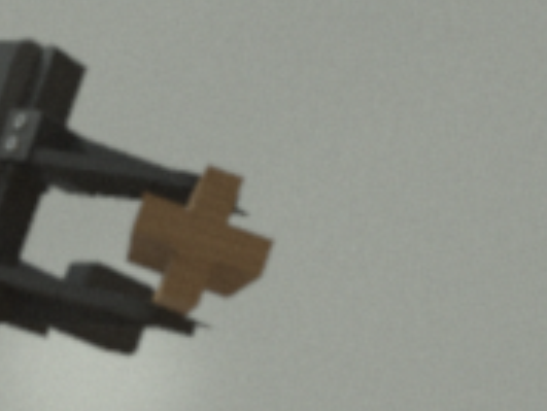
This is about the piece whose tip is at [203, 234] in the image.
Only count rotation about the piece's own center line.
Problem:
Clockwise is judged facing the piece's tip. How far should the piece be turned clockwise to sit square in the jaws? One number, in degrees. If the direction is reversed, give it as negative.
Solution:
-1
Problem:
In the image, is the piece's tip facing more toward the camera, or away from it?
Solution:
toward
